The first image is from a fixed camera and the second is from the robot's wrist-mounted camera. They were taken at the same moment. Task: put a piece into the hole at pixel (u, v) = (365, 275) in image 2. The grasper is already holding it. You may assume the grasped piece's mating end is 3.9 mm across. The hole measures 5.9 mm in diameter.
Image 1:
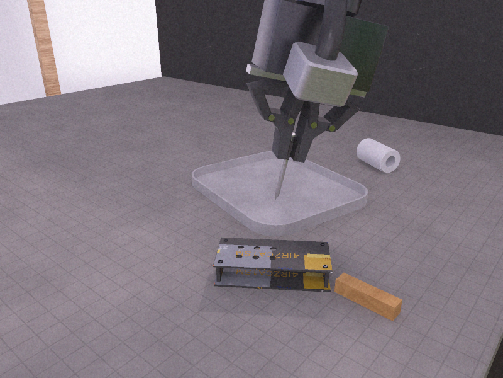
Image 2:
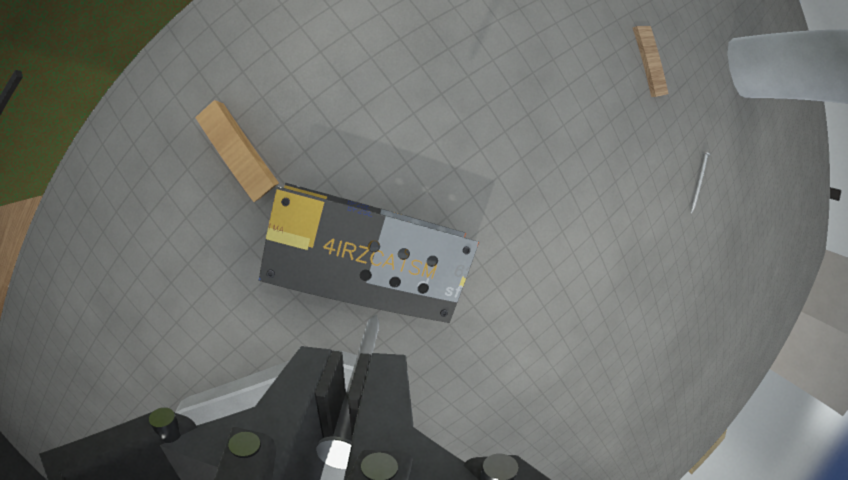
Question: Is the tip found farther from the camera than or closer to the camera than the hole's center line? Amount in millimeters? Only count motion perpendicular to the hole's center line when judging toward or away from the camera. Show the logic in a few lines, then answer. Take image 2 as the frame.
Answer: Image 2: tip at x=375, y=315, hole at x=365, y=275
Image 1: tip at x=275, y=199, hole at x=273, y=248
Let g be the gap along the axis, d the offset away from image 2's camera, and s the offset to the right in image 2
s ≈ 1.1 mm
In image 2 it looks 13.2 mm out along the axis: 0.35 g + 0.94 d - 0.01 s = 13.2
In image 1 it looks 40.6 mm out along the axis: 0.84 g + 0.5 d - 0.21 s = 40.6
Solving: g = 51.7 mm, d = -5.2 mm
Answer: closer, 5.2 mm
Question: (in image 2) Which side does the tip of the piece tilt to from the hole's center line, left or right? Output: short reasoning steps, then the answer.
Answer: Tip at x=375, y=315
50 mm back along its center line: x=345, y=429
If it were straight, that would be at x=400, y=428
The difference has a component of 54.6 px left
At about 5.08 px/mm, that's 54.6 / 5.08 = 10.7 mm
Its rear end leans asin(10.7 / 50) = 12° that way, so its tip points right
Answer: right
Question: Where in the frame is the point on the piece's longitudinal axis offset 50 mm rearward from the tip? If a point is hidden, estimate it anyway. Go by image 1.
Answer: x=290, y=142
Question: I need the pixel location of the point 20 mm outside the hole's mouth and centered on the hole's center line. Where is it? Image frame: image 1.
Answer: x=273, y=229
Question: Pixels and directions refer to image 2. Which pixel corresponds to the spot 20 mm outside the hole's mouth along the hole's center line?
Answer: x=368, y=292
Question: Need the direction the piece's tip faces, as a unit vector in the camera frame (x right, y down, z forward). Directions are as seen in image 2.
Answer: [0.00, -0.25, 0.97]
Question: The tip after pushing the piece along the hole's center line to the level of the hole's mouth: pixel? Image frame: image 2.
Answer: x=366, y=264
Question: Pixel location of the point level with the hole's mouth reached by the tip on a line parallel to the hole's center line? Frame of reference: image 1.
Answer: x=274, y=252
